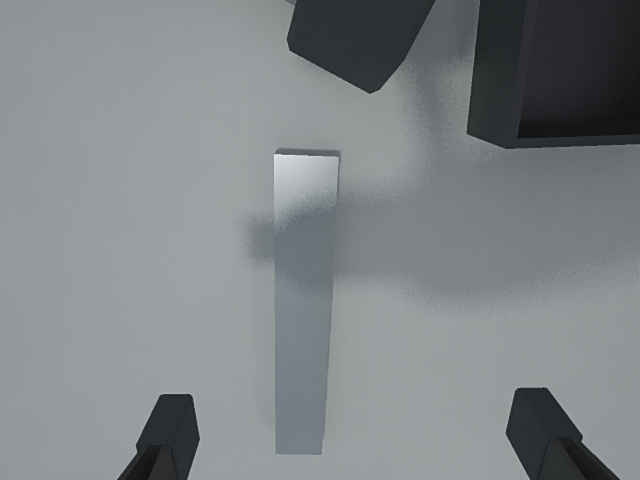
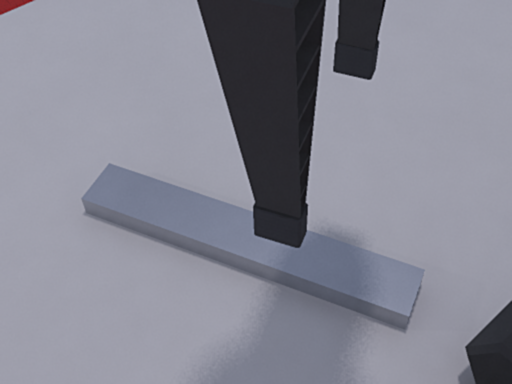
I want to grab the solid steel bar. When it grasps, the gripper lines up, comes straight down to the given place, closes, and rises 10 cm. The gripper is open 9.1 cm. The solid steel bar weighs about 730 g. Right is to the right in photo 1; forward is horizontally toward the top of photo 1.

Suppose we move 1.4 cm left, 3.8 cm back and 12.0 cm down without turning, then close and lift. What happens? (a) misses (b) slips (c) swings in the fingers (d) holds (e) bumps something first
d

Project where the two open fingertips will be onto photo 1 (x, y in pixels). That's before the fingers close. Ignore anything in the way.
[235, 307] and [385, 305]
